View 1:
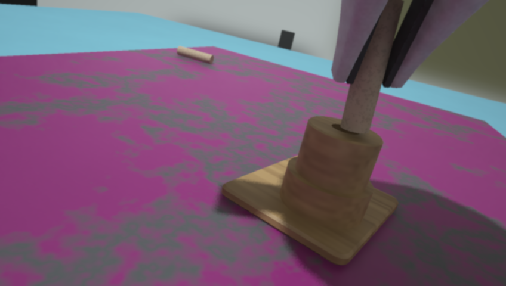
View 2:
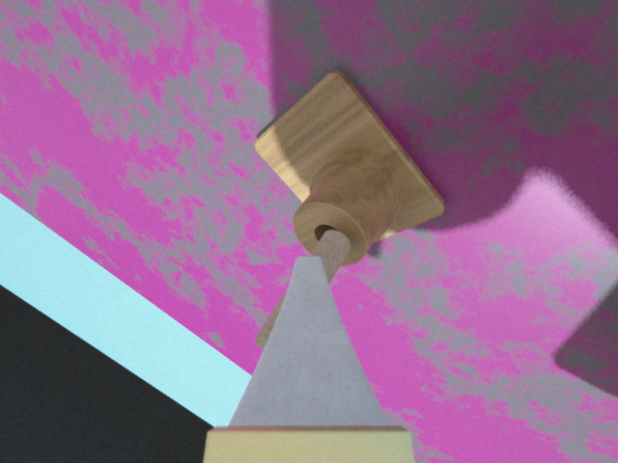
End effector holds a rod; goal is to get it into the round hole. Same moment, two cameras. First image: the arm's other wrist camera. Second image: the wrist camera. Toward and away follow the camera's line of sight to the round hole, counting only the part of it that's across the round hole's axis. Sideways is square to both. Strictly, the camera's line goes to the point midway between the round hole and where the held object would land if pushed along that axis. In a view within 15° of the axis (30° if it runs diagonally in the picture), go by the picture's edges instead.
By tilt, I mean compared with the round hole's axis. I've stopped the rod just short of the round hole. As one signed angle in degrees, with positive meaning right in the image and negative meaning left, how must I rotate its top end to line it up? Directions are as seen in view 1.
4°
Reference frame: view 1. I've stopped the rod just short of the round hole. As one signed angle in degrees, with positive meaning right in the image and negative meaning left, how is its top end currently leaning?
-4°
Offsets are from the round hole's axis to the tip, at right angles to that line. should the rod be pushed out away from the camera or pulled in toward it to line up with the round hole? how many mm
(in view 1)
pushed out away from the camera, 2 mm
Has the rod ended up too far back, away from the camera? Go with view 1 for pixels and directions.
No
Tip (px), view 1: [354, 128]
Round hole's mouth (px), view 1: [345, 129]
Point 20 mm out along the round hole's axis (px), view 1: [371, 51]
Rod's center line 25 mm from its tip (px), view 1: [380, 24]
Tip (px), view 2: [337, 241]
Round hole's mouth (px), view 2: [328, 236]
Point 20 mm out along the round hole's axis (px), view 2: [288, 296]
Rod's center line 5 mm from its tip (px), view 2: [327, 256]
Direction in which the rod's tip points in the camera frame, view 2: [0.46, -0.66, 0.58]
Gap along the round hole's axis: 1 mm
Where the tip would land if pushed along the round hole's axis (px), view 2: [339, 237]
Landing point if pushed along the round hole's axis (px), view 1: [352, 133]
